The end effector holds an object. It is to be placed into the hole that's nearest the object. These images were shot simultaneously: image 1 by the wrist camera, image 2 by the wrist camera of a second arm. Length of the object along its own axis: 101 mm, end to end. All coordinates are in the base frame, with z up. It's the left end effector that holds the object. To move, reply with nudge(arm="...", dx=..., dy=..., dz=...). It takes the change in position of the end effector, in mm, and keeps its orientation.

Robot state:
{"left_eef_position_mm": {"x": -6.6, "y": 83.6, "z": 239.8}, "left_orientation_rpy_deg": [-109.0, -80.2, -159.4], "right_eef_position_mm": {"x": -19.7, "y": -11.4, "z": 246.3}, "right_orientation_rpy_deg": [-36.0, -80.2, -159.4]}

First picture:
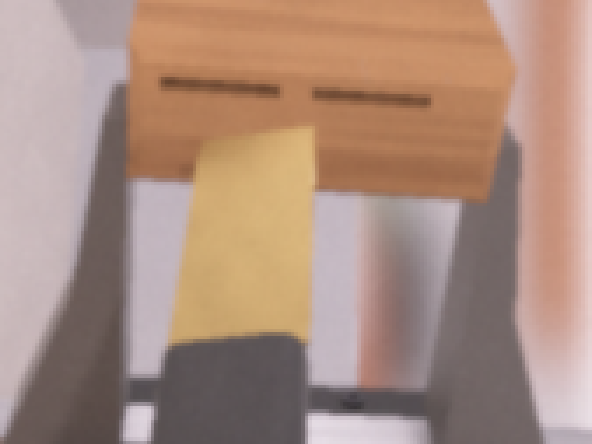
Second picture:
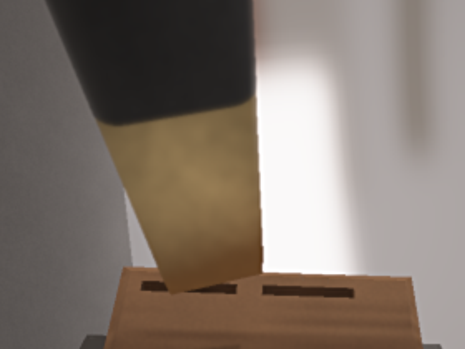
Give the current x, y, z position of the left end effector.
{"x": -6.6, "y": 83.6, "z": 239.8}
